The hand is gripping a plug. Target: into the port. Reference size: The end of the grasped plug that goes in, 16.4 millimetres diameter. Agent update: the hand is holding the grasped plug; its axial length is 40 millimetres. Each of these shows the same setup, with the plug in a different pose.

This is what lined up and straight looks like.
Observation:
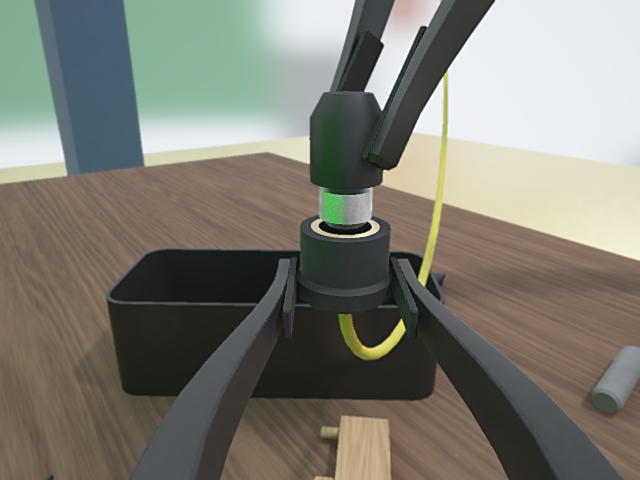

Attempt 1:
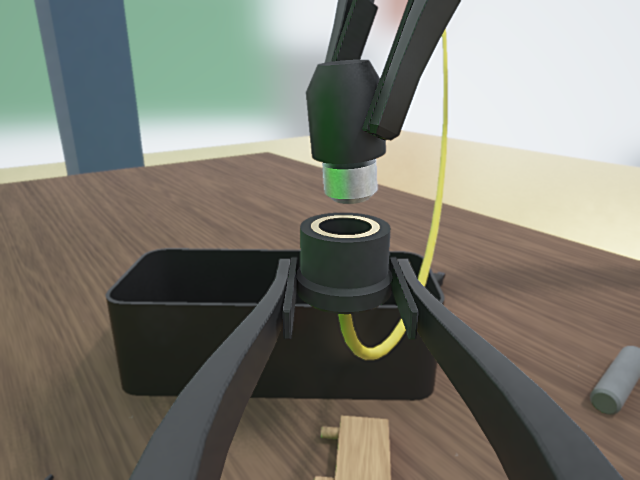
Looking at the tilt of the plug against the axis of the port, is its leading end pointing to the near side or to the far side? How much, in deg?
far side, 4 degrees
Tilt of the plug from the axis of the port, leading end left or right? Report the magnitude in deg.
right, 5 degrees
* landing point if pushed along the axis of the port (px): [350, 225]

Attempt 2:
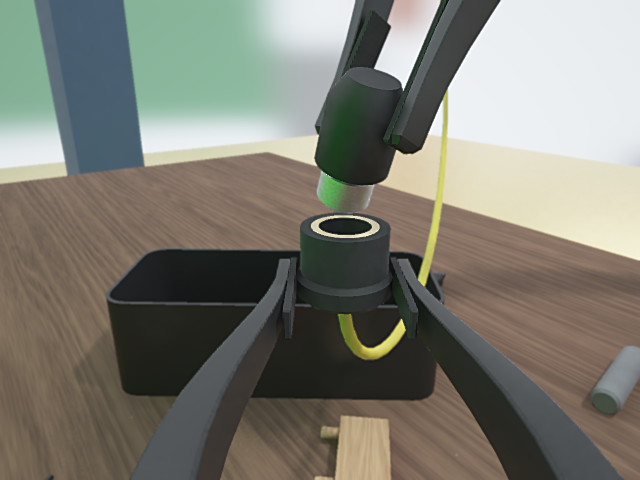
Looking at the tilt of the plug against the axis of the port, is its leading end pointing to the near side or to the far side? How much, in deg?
far side, 17 degrees
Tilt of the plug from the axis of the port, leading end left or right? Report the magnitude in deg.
left, 12 degrees
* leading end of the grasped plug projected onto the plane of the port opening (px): [340, 227]

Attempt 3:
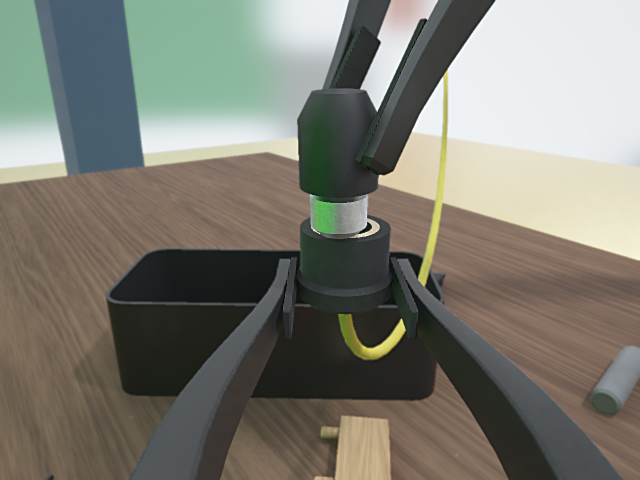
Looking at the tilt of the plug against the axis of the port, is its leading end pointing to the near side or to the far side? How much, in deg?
far side, 2 degrees
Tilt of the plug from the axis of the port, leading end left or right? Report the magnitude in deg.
right, 1 degree
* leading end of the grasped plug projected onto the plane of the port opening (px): [338, 238]
